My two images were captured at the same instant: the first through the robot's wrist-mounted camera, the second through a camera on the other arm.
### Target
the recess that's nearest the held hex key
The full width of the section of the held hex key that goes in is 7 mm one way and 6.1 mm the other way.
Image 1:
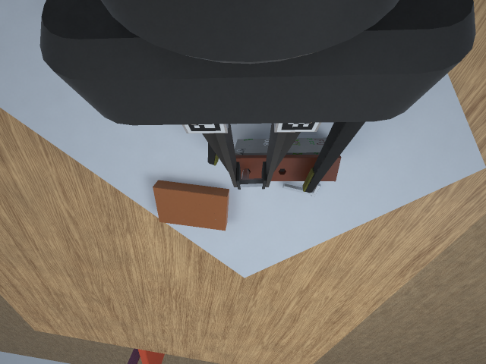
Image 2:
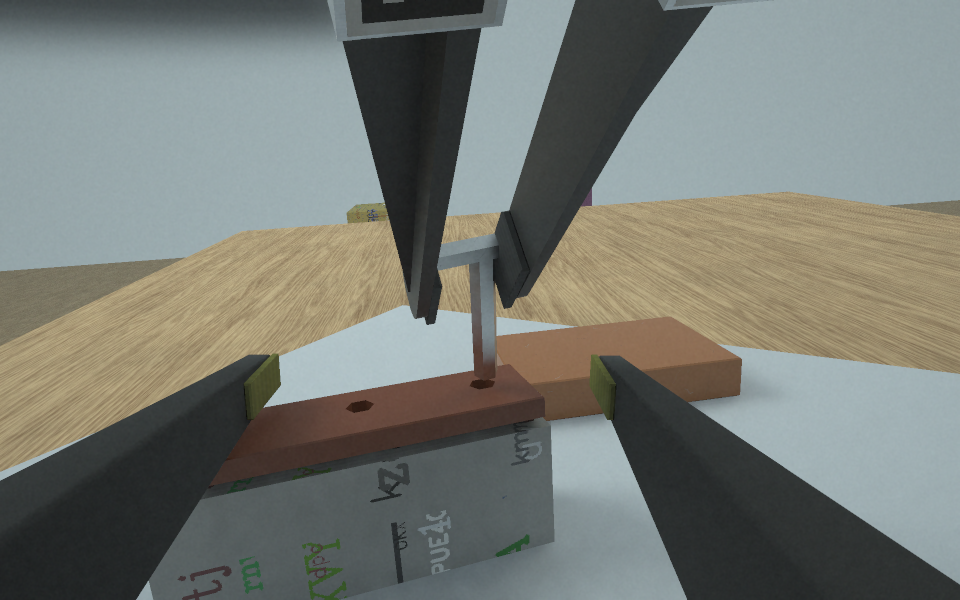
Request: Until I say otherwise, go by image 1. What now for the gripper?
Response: Swing the held hex key's rear end 19 degrees further from the camera, pivoting on its tip. Shift the held hex key 1 mm to the right and 2 mm further from the camera. Then slide it straight in.
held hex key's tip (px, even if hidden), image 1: x=245, y=172
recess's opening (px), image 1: x=246, y=171
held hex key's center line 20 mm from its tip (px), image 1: x=245, y=176
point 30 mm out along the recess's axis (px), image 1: x=244, y=188
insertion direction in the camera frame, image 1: [0.09, -0.55, 0.83]
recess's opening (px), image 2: x=482, y=383
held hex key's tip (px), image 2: x=485, y=373
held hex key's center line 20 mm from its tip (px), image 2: x=483, y=317
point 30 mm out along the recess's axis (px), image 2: x=475, y=284
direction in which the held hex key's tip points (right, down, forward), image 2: [0.04, 0.83, 0.56]
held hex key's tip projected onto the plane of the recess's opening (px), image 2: x=486, y=385
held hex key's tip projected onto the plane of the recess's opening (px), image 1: x=246, y=170
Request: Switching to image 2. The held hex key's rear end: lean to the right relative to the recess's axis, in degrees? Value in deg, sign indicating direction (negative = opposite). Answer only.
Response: 1
